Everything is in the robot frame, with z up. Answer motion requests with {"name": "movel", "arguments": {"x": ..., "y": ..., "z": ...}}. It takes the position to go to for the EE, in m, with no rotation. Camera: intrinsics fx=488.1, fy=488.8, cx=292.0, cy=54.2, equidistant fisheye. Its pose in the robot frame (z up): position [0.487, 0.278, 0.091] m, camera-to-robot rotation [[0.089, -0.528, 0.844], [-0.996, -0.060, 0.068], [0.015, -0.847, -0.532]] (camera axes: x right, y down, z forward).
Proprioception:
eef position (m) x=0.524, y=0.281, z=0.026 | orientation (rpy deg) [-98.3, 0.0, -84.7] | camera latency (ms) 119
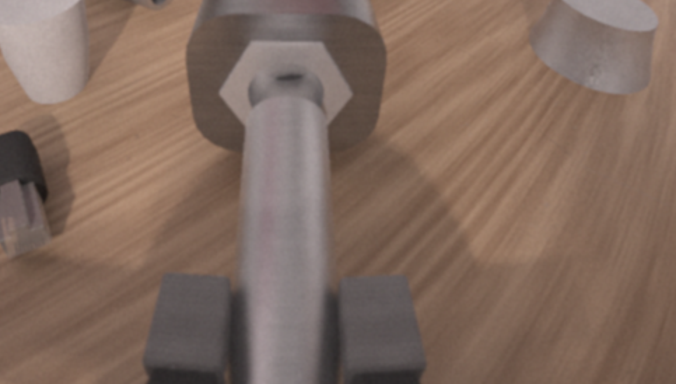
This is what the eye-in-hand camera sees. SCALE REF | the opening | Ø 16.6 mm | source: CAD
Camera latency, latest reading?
119 ms
